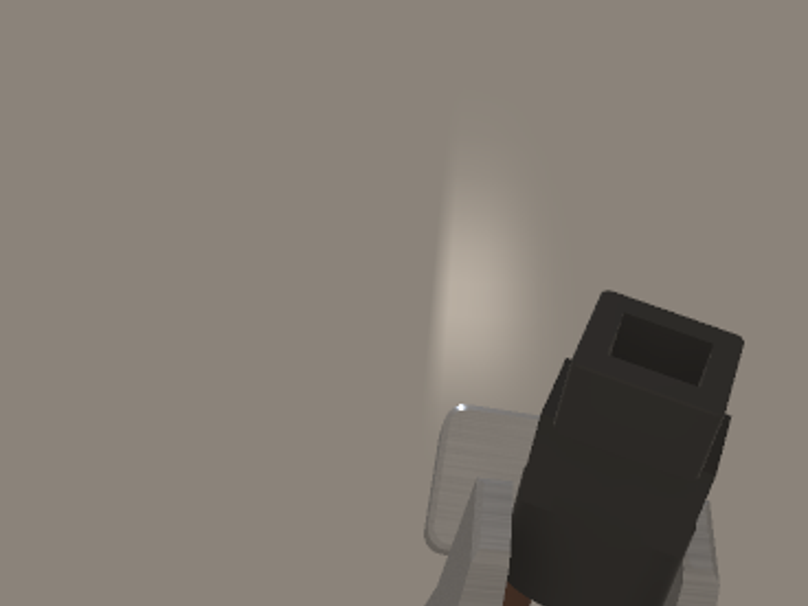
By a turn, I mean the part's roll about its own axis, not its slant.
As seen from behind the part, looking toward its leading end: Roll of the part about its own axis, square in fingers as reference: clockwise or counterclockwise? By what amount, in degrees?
16° counterclockwise
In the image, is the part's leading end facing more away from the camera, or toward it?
Toward
